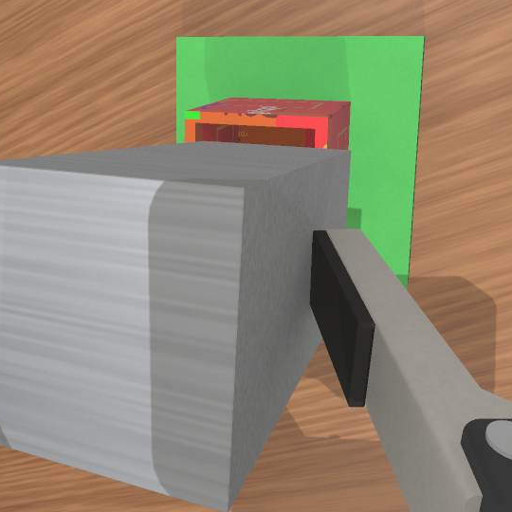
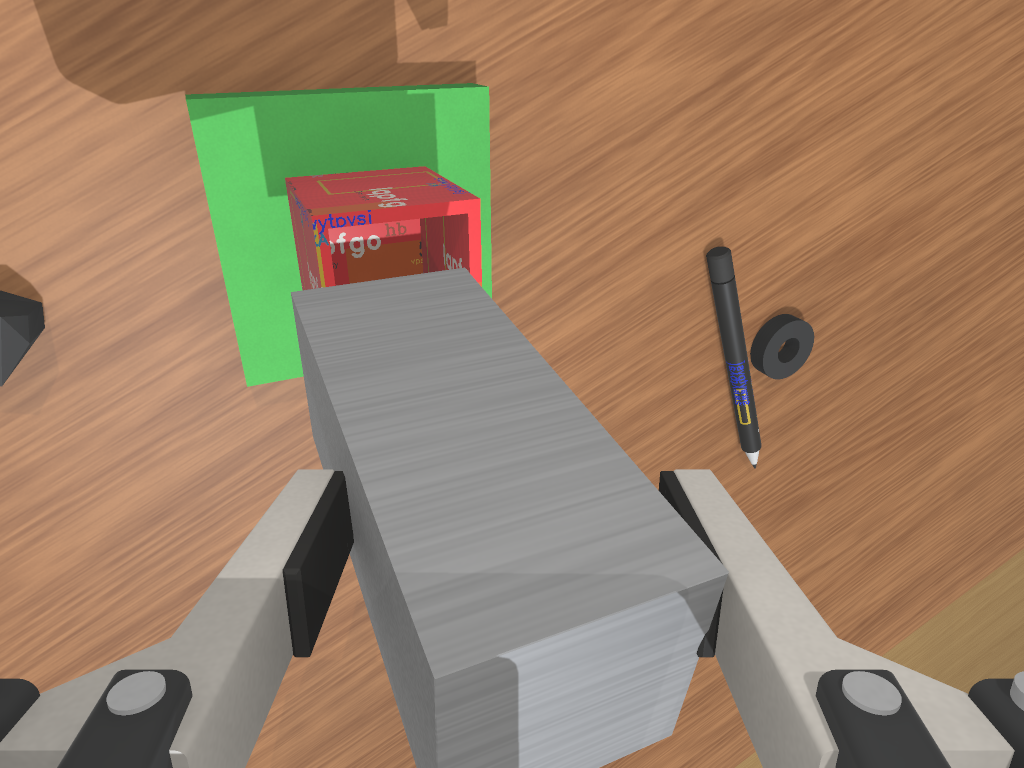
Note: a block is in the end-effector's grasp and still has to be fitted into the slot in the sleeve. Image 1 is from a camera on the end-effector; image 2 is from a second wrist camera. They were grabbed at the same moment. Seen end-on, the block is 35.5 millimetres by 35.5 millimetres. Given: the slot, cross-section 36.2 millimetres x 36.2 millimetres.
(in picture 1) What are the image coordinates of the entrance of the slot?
(251, 185)

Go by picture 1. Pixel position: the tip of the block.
(270, 219)

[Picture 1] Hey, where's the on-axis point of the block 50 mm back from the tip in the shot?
(197, 261)

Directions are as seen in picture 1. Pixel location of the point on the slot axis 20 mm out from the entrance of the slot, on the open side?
(231, 201)

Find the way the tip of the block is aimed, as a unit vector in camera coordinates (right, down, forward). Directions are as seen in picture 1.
[0.40, -0.05, 0.92]

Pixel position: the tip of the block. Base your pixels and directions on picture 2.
(386, 354)

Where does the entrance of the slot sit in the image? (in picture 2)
(405, 289)

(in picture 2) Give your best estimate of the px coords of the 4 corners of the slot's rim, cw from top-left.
(328, 228), (468, 213), (471, 340), (345, 362)

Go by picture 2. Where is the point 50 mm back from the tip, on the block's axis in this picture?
(469, 510)

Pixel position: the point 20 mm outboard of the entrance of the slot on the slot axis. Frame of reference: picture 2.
(428, 315)

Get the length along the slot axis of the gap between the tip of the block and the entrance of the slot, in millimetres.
35.2 mm

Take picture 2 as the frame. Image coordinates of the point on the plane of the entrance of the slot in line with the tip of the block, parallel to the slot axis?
(351, 299)

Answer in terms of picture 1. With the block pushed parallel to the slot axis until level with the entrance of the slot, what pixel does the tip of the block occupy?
(300, 187)

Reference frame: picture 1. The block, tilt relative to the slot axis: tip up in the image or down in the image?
Down

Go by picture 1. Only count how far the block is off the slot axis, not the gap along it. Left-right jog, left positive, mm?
14.4 mm

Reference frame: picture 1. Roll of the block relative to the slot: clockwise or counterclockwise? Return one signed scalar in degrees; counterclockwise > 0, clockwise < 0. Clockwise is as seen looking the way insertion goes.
0

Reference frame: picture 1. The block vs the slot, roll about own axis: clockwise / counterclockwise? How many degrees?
0 degrees

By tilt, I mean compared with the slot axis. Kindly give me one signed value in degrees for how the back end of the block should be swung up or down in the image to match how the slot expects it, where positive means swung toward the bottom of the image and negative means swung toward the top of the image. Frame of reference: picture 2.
-7°

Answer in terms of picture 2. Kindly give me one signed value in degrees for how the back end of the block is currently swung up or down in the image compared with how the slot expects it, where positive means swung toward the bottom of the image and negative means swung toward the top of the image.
+7°
